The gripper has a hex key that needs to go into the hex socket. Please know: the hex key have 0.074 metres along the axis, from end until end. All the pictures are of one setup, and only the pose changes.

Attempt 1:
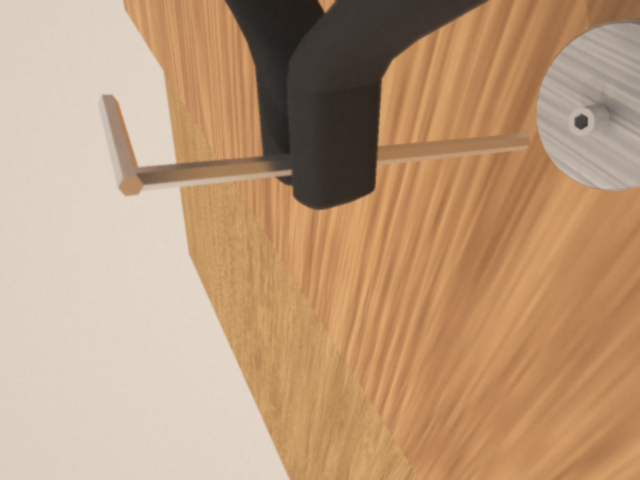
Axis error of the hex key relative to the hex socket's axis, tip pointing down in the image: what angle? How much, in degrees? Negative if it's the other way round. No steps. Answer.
6
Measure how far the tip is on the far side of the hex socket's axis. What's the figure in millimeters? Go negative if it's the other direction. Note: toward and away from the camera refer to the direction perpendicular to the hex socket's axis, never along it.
-0.9
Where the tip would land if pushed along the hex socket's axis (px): (585, 126)

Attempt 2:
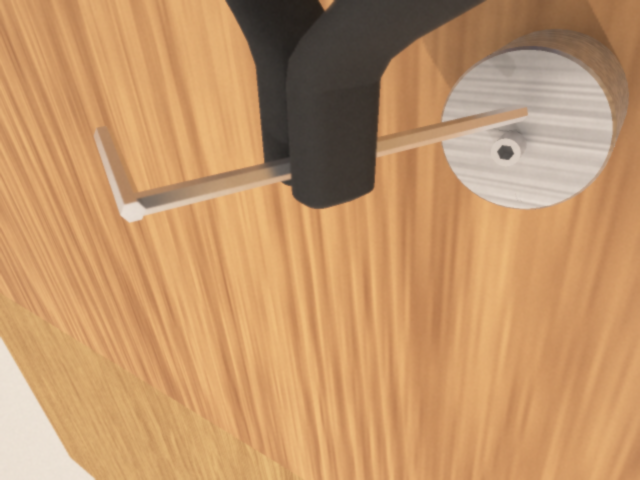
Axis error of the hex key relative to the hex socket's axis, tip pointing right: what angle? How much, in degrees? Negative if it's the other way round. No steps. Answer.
28
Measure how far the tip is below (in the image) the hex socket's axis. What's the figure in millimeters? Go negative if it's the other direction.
-9.3
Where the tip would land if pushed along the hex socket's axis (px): (524, 110)

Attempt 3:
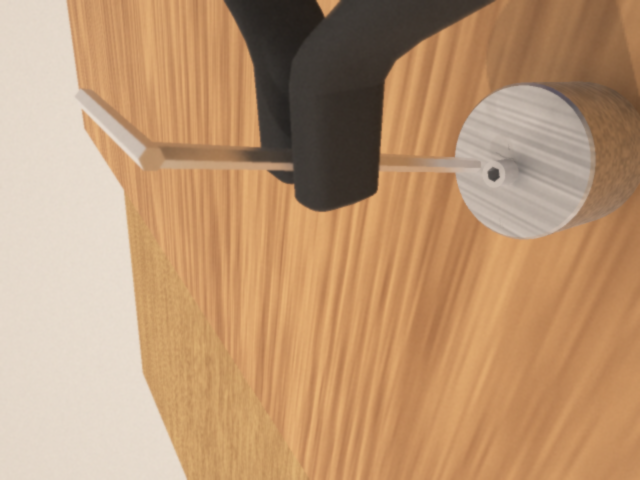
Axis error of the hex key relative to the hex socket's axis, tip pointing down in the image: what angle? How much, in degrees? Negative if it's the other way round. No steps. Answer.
6
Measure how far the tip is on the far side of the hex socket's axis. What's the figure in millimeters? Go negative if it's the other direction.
0.5
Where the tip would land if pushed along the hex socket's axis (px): (490, 163)

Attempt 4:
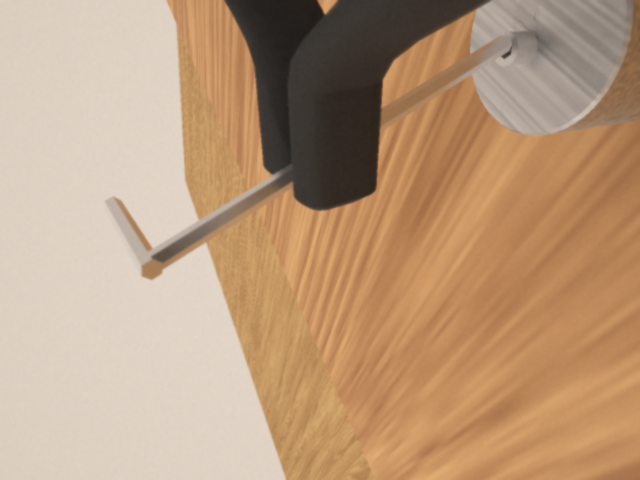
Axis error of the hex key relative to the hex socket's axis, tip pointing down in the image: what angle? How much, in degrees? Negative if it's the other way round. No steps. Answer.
-21
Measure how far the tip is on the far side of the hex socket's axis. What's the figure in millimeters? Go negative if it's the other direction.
-0.9
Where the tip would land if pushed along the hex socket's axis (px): (509, 42)

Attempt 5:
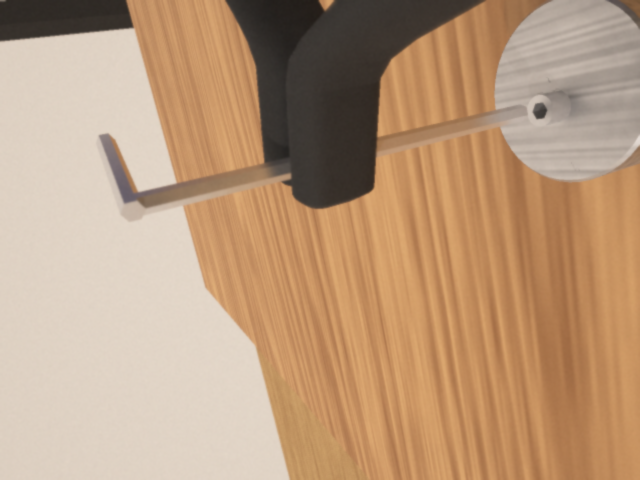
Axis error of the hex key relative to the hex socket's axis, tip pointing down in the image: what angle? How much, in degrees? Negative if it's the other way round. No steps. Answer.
0
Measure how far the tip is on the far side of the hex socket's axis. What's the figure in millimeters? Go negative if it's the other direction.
1.3
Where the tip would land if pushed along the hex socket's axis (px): (533, 109)

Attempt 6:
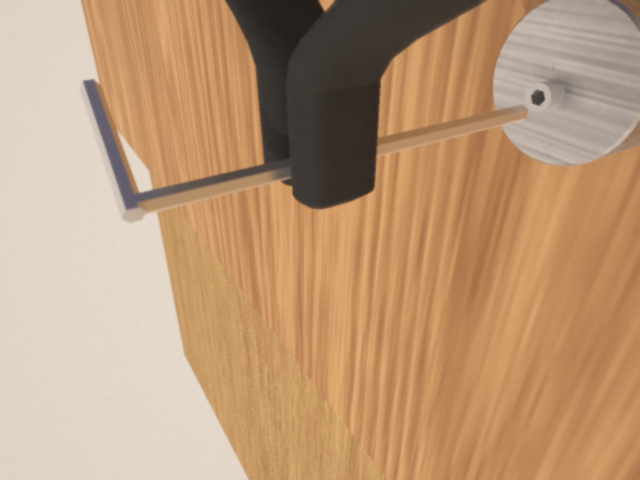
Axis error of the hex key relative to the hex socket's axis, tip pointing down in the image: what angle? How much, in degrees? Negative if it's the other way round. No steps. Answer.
-1
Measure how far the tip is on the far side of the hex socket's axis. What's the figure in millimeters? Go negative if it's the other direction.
-4.4
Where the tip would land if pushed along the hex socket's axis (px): (558, 104)

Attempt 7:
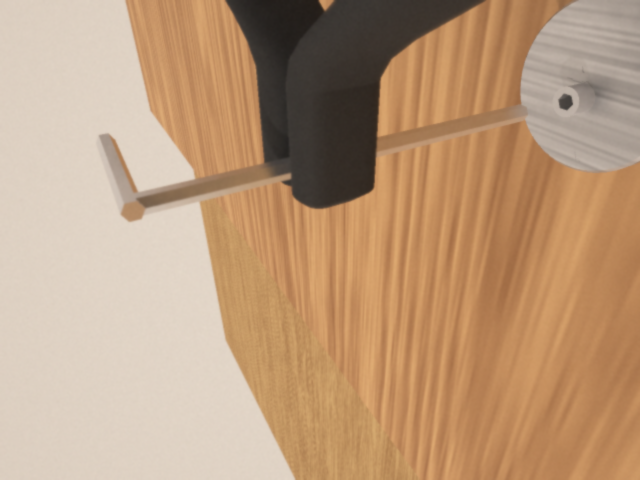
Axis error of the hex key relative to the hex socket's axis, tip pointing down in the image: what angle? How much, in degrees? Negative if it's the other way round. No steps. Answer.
0
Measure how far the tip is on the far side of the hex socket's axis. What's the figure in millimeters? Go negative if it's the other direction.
0.0
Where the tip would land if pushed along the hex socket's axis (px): (565, 102)

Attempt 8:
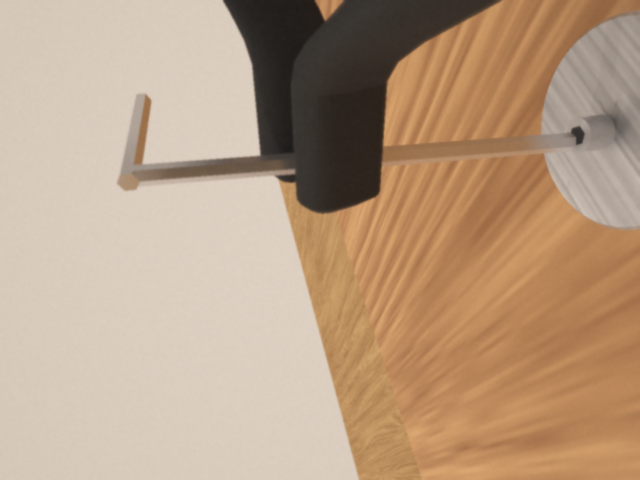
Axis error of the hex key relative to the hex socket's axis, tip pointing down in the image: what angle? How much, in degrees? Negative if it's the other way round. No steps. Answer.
3
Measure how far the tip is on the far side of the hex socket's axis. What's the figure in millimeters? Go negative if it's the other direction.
1.1
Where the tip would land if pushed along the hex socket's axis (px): (572, 141)
